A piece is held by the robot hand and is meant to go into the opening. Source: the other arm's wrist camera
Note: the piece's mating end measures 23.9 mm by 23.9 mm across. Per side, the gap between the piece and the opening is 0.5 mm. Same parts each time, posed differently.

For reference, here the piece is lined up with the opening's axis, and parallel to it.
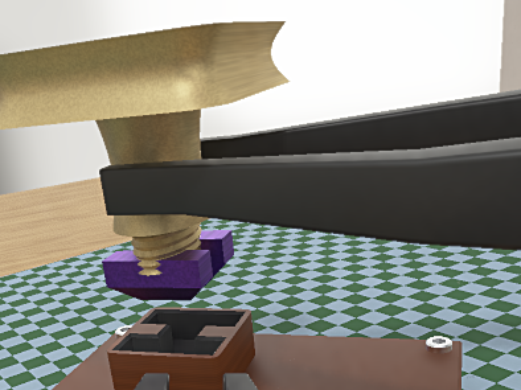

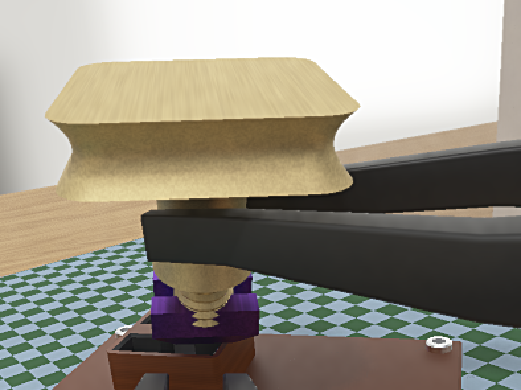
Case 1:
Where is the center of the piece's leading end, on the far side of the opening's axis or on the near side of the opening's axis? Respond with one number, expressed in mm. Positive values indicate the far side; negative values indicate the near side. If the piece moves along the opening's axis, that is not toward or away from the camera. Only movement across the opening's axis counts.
-5
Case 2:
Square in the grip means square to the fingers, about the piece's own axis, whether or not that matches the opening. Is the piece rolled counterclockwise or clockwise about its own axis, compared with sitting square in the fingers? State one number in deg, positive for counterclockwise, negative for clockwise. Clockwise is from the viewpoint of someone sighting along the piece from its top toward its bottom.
26
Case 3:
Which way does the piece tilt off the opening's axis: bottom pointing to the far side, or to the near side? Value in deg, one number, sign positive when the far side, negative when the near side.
9
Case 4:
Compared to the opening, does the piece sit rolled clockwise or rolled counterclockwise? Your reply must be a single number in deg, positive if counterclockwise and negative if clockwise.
22
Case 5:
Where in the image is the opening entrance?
(181,330)
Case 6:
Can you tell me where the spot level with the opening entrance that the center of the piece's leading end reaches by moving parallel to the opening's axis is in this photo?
(205,335)

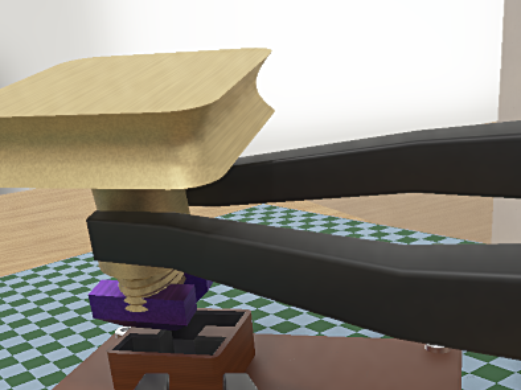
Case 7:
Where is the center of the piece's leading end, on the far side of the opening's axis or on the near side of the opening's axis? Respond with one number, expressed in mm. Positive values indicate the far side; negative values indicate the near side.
2
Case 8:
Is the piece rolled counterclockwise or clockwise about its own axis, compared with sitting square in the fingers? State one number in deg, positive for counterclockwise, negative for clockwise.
0
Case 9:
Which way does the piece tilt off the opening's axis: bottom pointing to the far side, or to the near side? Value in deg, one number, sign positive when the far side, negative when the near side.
9
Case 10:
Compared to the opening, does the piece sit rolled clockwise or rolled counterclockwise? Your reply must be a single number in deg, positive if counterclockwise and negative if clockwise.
2
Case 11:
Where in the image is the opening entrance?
(181,330)
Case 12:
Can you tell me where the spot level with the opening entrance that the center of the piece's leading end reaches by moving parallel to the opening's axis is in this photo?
(162,330)

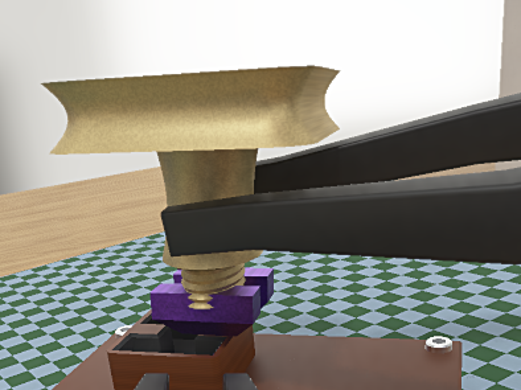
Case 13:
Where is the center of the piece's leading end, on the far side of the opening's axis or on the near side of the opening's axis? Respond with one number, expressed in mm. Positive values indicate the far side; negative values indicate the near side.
-5
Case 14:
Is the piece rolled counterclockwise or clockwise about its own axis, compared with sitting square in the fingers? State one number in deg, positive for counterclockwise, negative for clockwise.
0
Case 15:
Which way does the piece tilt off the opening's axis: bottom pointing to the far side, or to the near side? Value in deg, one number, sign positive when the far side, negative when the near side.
-3
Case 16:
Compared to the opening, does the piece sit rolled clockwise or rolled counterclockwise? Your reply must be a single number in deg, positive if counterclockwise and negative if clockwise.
4
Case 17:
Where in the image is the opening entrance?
(181,330)
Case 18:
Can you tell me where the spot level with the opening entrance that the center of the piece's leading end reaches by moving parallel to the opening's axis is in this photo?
(217,332)

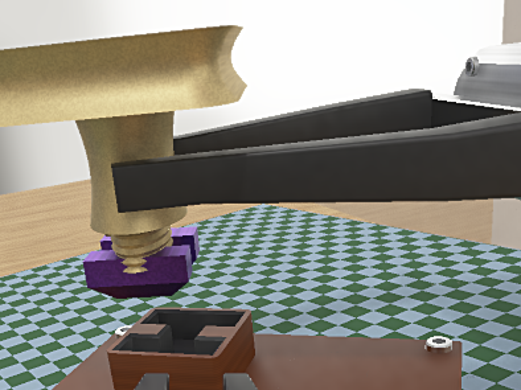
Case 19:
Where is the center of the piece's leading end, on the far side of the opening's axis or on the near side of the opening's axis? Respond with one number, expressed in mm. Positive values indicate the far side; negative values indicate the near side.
3
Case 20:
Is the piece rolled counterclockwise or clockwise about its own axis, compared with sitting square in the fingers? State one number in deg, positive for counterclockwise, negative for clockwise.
-14
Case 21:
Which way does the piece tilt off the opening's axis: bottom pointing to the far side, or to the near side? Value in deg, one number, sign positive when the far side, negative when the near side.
1
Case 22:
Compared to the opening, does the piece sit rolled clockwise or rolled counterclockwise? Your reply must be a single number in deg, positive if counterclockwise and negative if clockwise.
14
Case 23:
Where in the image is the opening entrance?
(181,330)
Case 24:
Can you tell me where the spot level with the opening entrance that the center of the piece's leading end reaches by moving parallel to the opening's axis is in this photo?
(156,329)

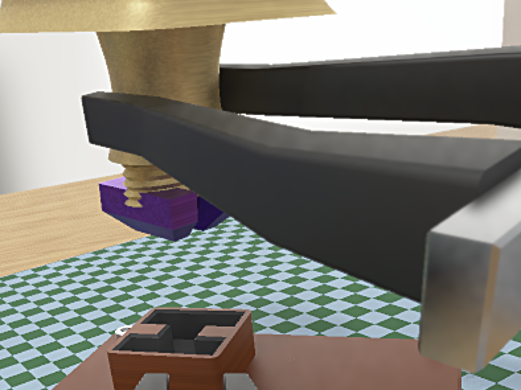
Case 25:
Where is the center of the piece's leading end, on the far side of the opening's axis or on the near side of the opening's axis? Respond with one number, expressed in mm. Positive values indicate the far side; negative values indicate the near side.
-1
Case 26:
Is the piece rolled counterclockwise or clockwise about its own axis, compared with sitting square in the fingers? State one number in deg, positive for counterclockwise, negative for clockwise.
0
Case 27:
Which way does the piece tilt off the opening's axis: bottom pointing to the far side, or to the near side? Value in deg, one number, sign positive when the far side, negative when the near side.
4
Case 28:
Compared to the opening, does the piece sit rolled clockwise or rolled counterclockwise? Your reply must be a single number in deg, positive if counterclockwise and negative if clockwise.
-24
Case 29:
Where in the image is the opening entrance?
(181,330)
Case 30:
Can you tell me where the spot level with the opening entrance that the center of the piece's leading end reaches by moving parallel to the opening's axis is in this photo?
(189,330)

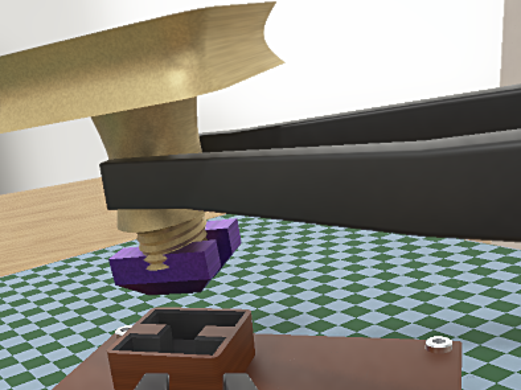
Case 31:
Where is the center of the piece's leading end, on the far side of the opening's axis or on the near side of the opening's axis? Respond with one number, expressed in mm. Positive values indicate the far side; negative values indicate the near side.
-1
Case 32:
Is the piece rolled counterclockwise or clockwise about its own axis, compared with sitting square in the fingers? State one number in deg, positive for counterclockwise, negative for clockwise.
0
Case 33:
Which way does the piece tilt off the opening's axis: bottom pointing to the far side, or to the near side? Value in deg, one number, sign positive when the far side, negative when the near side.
0
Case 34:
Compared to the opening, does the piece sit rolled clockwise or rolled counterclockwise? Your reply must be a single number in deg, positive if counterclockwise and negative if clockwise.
0
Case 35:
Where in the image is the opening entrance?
(181,330)
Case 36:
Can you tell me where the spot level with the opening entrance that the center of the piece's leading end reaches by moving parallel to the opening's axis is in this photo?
(191,330)

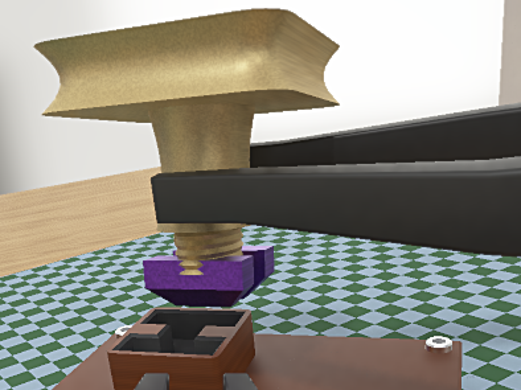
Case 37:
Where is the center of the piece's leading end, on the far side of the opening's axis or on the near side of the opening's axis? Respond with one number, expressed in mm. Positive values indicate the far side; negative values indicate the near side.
-4
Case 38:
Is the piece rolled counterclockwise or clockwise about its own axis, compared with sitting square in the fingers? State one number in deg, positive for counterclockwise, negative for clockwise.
-1
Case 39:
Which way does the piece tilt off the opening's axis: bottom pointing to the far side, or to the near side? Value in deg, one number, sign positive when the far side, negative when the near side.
-9
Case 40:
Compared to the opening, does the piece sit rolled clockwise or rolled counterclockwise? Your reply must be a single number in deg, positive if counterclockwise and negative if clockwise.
-1
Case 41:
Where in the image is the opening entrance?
(181,330)
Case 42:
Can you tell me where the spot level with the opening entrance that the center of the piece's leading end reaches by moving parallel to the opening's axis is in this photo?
(217,332)
